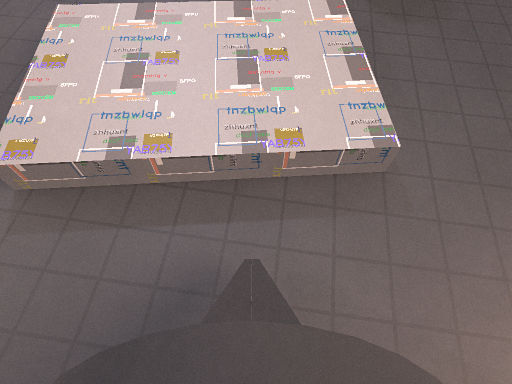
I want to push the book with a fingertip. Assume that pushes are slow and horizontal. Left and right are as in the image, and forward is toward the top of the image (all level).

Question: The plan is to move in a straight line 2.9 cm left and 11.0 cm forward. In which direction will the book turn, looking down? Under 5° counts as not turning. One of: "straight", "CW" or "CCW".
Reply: straight

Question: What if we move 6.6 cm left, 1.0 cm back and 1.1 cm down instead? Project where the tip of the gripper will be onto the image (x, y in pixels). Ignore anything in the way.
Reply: (82, 297)

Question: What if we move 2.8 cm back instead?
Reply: (251, 344)

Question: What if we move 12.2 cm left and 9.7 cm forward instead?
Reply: (23, 85)

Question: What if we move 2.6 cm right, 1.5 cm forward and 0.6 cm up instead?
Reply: (320, 223)
